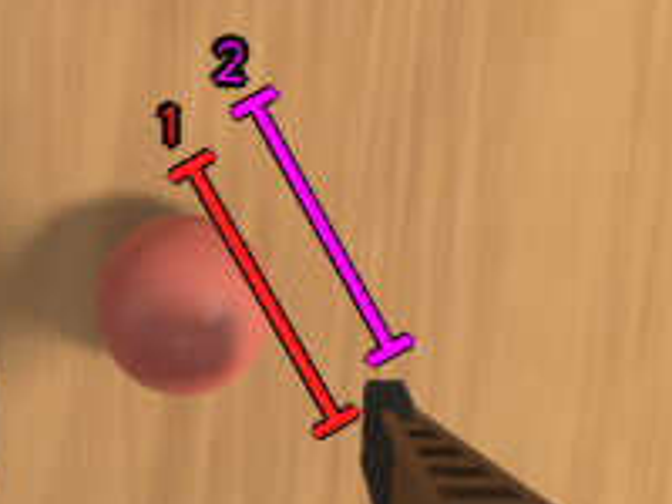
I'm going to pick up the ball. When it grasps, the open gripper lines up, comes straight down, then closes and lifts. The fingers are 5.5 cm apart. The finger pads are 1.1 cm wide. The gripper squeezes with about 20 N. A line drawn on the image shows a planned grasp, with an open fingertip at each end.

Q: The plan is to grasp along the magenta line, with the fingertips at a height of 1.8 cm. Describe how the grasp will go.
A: The fingers miss it, and close on air.
